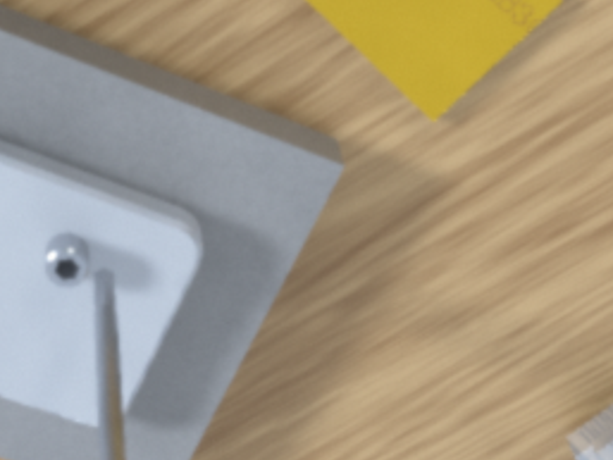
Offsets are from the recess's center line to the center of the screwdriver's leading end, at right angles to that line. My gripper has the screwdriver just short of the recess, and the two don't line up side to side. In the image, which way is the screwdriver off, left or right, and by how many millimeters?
Right, 5.2 mm
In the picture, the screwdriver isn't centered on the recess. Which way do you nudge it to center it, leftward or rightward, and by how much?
Leftward, 5.2 mm
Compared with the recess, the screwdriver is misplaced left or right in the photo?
Right
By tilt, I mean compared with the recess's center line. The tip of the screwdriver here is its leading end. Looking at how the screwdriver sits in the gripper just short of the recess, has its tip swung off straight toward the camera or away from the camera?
Its tip has swung 2° toward the camera.
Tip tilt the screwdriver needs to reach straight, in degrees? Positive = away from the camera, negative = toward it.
+2°
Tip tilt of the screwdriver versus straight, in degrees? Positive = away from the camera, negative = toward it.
-2°
